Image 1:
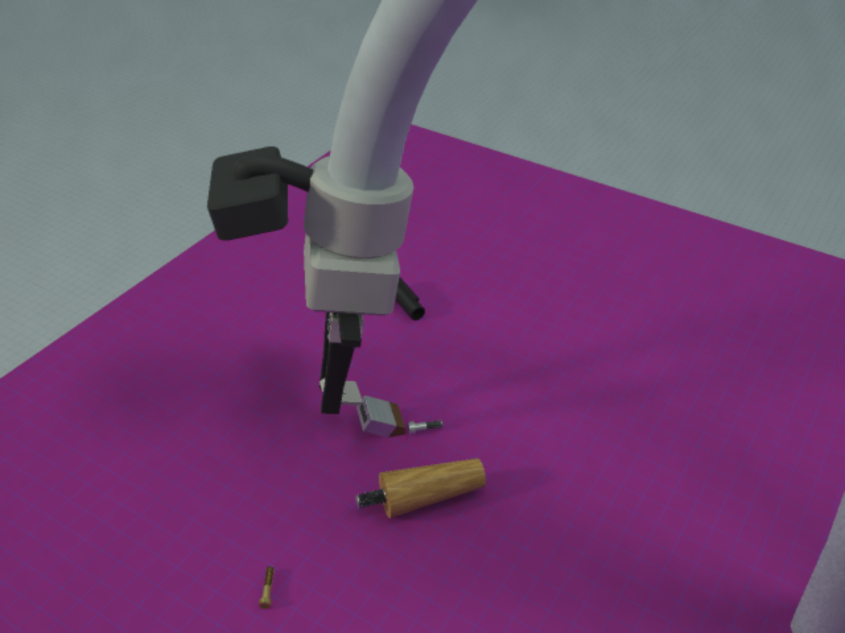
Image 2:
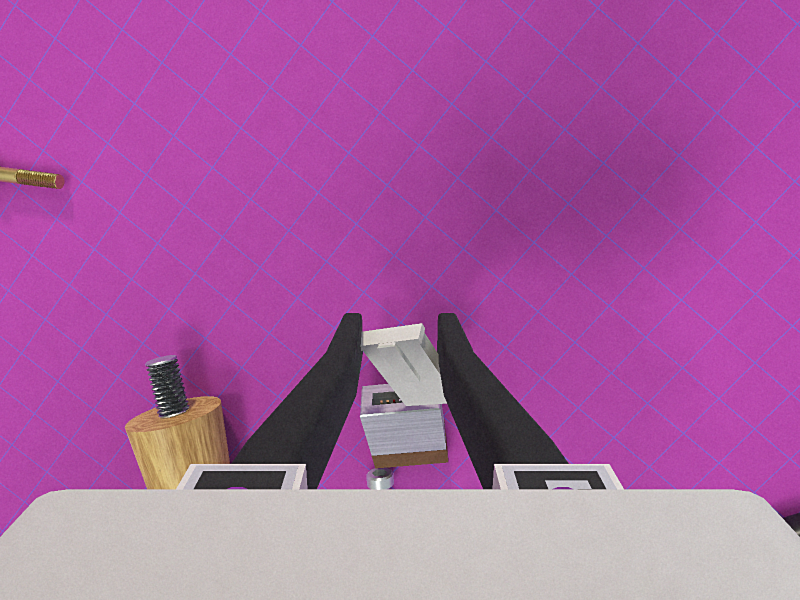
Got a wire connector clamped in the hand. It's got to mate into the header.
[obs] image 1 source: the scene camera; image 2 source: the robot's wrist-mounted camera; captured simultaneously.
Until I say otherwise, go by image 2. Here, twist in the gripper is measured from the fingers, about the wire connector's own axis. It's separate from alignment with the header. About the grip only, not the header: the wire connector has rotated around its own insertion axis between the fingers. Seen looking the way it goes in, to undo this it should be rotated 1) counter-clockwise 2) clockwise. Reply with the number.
1

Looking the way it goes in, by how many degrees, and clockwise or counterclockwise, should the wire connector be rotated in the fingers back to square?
It should be rotated 14° counterclockwise back to square.

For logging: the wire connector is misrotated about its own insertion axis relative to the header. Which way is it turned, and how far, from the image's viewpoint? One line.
clockwise 14 degrees

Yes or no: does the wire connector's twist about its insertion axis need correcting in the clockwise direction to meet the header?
No

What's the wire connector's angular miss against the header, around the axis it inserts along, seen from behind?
14 degrees clockwise

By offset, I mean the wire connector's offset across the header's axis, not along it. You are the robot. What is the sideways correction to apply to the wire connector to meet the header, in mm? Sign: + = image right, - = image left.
-10.0 mm

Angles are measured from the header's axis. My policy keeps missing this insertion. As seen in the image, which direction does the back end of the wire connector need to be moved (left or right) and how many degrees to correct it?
Right, 18 degrees

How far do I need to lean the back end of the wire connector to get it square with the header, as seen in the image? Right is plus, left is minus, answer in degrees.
18°

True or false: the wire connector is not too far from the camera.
True
